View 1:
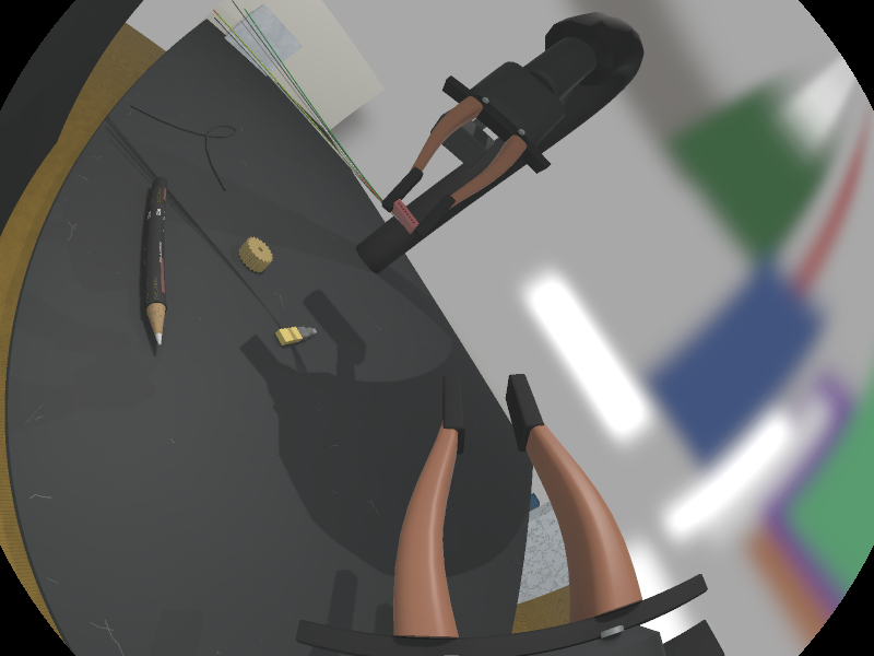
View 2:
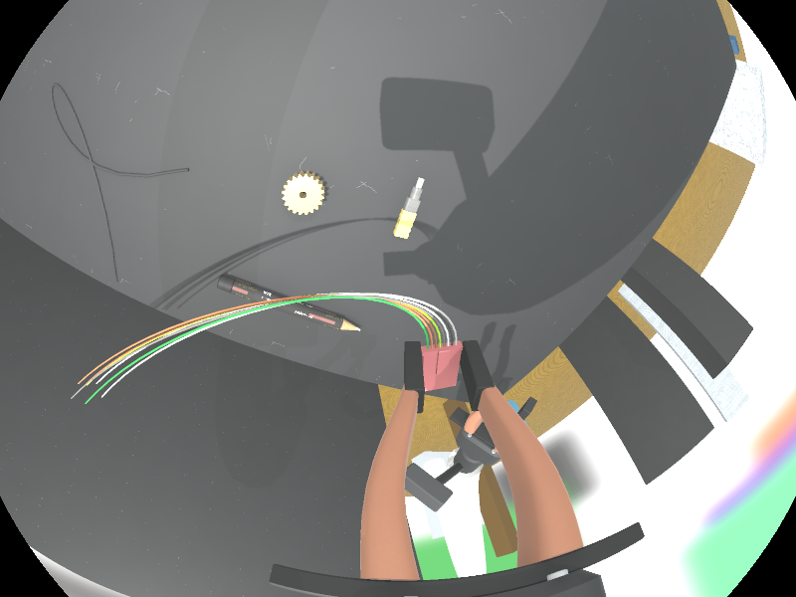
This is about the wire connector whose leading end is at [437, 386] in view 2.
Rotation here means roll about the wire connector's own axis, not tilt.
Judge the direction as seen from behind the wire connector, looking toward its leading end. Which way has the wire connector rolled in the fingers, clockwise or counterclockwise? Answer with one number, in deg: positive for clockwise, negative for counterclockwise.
-13
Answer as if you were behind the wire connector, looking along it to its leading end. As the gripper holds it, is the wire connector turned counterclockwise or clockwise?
Counterclockwise
